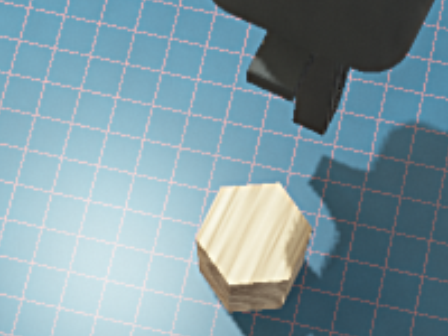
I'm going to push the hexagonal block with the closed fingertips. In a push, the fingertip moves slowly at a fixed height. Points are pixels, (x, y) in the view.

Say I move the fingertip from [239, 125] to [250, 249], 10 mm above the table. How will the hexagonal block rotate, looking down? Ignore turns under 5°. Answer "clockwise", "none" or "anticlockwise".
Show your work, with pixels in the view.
In the view, it goes mostly down.
The center of mass is at [252, 250]. Projected to the push's height, it's at [251, 259].
The push's line passes through the center of mass.
Pushing down, through the center of mass, slides it with almost no turn.
Answer: none
